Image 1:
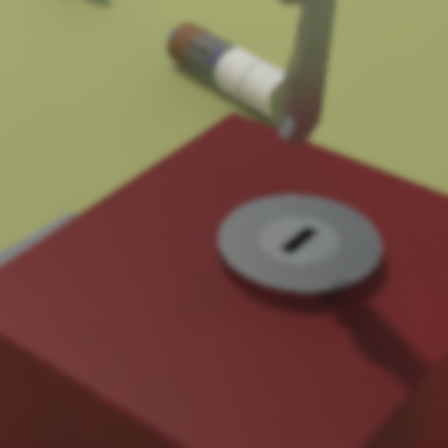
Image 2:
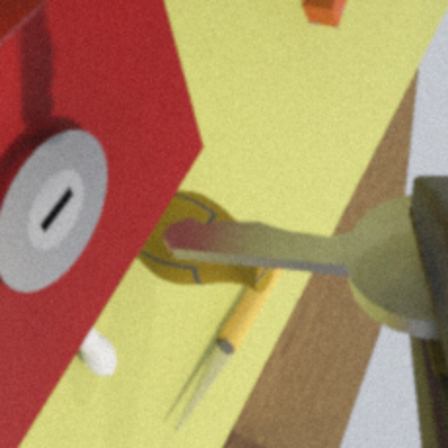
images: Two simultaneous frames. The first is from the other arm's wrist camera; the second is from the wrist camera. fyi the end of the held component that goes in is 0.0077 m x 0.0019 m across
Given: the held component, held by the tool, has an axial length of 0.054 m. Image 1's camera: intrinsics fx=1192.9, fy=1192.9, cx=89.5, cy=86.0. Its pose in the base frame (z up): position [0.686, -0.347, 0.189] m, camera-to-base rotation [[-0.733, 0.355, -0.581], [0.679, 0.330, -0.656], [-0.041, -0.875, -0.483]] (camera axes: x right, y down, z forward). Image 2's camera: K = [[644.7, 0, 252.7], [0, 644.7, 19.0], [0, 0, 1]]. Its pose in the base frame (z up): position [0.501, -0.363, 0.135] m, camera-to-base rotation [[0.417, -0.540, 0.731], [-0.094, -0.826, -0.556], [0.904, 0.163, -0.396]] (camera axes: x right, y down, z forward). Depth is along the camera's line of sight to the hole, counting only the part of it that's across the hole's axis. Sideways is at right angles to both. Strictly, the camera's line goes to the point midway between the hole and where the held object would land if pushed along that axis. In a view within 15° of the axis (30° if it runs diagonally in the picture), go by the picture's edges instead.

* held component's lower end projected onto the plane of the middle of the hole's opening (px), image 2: [65, 199]
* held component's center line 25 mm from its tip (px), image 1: [311, 19]
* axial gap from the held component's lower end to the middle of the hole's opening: 21.0 mm
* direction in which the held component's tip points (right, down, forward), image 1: [0.03, 0.75, 0.66]
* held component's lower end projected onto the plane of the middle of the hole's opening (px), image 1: [291, 246]

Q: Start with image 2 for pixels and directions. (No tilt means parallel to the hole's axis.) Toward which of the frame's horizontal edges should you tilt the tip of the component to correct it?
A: Toward the top edge

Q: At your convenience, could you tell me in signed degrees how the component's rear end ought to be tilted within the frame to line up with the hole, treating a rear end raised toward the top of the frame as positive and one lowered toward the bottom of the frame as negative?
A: -11.6°
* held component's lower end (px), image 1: [297, 141]
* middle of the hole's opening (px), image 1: [299, 240]
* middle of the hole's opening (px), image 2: [57, 209]
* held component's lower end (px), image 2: [167, 234]
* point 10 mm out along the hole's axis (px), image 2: [104, 225]
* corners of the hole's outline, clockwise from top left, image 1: [279, 248], [306, 226], [318, 231], [291, 254]
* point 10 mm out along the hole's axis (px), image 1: [301, 191]
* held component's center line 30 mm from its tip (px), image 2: [349, 250]

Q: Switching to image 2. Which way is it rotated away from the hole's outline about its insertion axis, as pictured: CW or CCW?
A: CW
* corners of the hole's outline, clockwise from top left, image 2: [69, 185], [73, 194], [44, 233], [39, 224]

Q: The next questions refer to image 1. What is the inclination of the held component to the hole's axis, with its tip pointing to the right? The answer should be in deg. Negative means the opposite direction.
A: -2.8
